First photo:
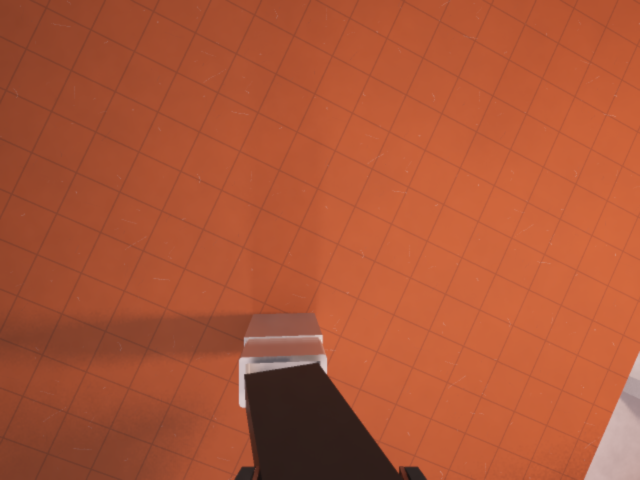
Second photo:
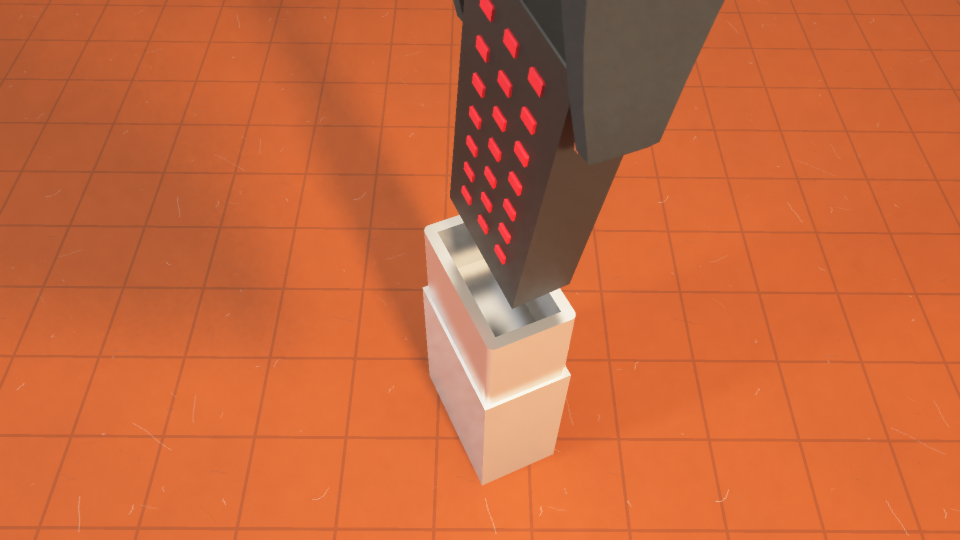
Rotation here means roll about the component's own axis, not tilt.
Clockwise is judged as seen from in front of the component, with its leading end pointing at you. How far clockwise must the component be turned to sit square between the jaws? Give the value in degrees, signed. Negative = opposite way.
-2
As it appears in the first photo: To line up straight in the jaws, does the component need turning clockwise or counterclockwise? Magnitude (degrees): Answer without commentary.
clockwise, 2°
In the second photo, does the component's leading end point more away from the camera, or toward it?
away
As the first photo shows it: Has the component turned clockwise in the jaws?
no
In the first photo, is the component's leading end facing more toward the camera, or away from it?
away
